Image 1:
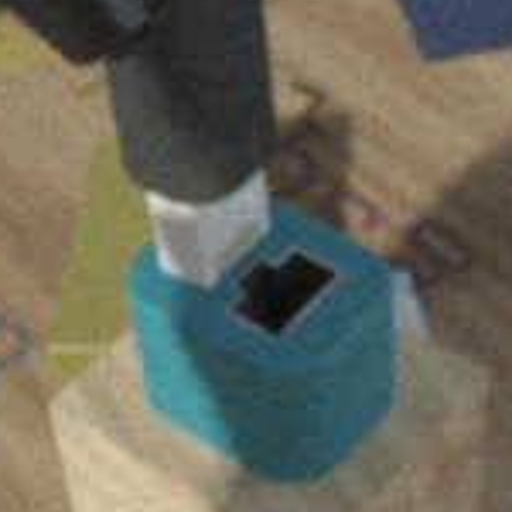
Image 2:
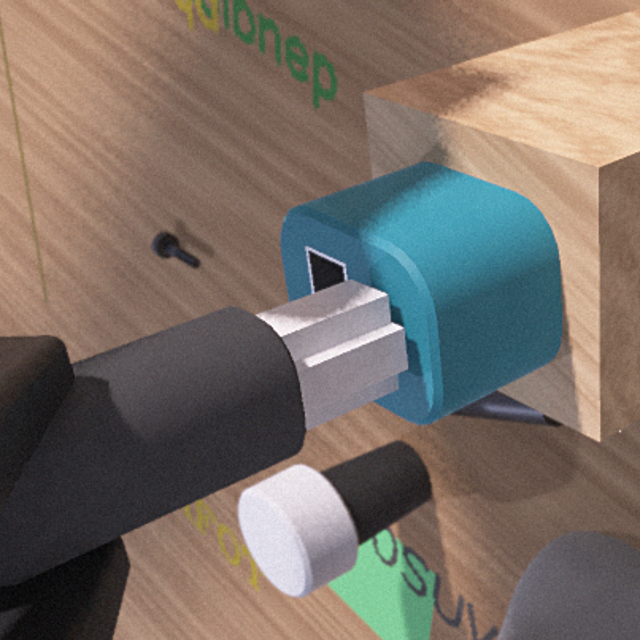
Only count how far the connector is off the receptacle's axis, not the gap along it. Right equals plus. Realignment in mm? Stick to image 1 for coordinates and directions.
7.3 mm

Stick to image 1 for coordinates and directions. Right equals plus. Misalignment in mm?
-7.3 mm

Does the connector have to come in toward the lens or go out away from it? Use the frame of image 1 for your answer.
in

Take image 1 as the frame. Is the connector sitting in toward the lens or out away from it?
out
